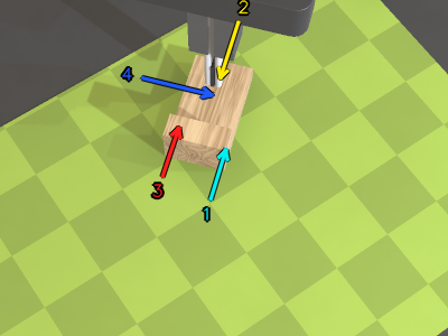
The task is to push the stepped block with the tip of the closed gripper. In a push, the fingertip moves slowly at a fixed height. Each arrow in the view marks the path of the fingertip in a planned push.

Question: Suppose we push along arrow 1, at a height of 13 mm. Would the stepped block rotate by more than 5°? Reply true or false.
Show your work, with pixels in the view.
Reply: The push goes from (210, 199) to (225, 150).
In the view, it goes mostly up.
The center of mass is at (206, 118).
The push's line passes right of the center of mass.
Pushing up, right of the center of mass, turns it counterclockwise.
Answer: true
